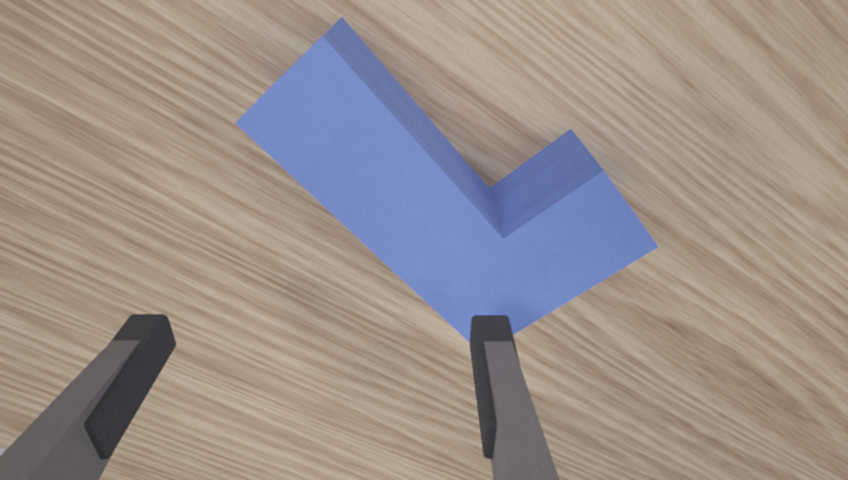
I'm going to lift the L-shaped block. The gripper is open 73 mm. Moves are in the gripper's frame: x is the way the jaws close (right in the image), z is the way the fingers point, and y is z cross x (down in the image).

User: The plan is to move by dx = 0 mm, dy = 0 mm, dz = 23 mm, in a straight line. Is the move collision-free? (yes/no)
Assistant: no

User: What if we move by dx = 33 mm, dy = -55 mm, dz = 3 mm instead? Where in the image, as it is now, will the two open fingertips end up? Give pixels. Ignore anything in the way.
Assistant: (281, 104) and (650, 107)

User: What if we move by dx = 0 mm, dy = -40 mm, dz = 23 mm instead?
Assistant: (172, 139) and (471, 141)

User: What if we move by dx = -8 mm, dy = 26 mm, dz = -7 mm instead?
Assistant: (153, 424) and (434, 424)

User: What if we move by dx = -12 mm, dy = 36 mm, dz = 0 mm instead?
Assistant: (160, 427) and (419, 427)

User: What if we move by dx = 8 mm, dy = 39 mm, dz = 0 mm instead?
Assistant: (235, 433) and (491, 433)

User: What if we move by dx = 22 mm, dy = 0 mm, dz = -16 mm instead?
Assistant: (245, 377) and (576, 377)
